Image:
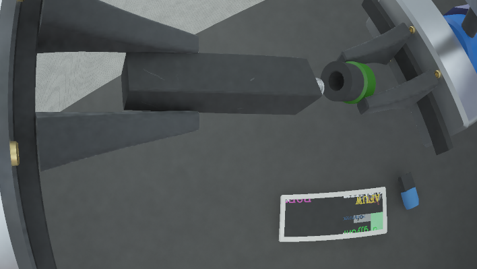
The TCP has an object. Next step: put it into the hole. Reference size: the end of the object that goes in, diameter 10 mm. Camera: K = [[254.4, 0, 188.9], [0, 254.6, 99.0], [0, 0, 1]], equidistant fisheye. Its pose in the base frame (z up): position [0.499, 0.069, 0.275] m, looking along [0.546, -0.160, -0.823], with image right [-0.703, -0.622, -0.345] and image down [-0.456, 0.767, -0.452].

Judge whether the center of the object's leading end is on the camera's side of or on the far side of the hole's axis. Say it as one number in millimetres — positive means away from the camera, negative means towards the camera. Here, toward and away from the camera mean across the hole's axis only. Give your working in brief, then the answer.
Tip at (317, 87), hole at (335, 81)
Gap along the axis ≈ 15.0 mm
Pushed straight in, it lands at (333, 88)
Its miss has a component of 1.7 px away from the camera
Scale that way ≈ 1.46 px/mm
Offset = 1.7 / 1.46 = 1.2 mm
=> +1.2

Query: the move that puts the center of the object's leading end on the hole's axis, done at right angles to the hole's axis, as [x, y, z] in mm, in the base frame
[0.6, -3.1, 2.7]

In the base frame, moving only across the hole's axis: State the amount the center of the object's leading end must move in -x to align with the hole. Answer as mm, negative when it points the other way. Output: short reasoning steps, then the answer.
Move down in the image ≈ -4.0 mm, along [-0.38, 0.77, -0.51]
Move away from the camera ≈ -1.2 mm, along [0.82, 0.03, -0.57]
x: -4.0 × -0.38 + -1.2 × 0.82 = 0.5 mm
=> -0.5

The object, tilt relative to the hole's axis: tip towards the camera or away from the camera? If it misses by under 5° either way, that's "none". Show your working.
If it were straight, the object would be seen about 38° from end-on
It's seen about 39° from end-on
Its rear end leans 39 - 38 = 1° away from the camera, so its tip points towards the camera
=> none

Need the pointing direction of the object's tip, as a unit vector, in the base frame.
[-0.44, -0.64, -0.63]
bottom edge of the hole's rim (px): (335, 90)
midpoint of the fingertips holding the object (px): (190, 83)
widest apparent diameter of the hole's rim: 19 px
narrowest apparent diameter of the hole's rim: 15 px
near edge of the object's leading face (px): (324, 88)
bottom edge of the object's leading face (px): (316, 97)
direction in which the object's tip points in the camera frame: [0.92, 0.00, 0.38]
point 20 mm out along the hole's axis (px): (313, 79)
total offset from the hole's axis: 4.2 mm
